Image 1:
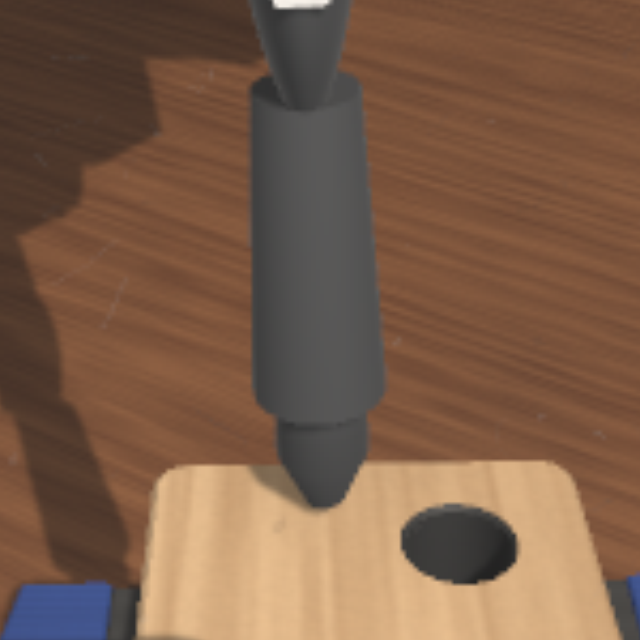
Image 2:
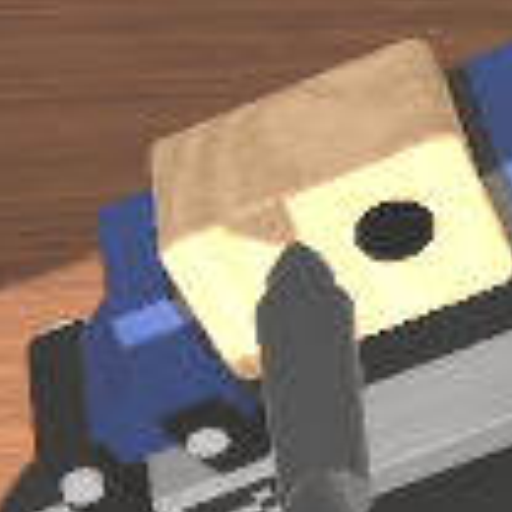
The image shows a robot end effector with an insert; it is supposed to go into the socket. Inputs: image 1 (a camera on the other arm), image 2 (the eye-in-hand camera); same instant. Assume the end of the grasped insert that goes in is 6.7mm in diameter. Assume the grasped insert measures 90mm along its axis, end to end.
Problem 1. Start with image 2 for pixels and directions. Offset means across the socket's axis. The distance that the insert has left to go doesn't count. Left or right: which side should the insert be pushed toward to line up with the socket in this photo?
right
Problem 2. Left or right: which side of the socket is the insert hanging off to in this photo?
left
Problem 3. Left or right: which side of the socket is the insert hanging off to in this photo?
left
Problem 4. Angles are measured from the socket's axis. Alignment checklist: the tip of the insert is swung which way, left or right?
right
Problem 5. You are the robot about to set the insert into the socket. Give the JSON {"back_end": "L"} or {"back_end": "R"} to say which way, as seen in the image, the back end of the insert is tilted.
{"back_end": "L"}
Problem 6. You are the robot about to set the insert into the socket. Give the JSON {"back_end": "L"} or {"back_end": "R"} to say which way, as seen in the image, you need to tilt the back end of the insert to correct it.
{"back_end": "R"}
